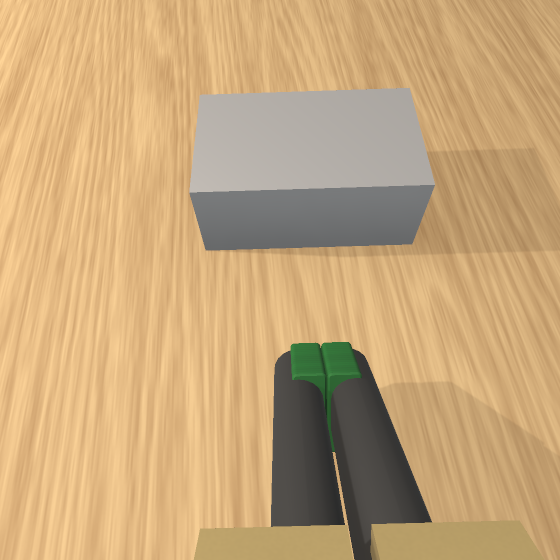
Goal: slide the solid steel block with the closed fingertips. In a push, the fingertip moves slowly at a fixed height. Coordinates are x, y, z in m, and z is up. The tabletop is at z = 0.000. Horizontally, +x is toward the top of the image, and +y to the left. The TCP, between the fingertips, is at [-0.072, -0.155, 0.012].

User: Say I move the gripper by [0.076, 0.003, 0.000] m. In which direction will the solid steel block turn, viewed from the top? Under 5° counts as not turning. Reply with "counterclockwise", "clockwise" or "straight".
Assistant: straight
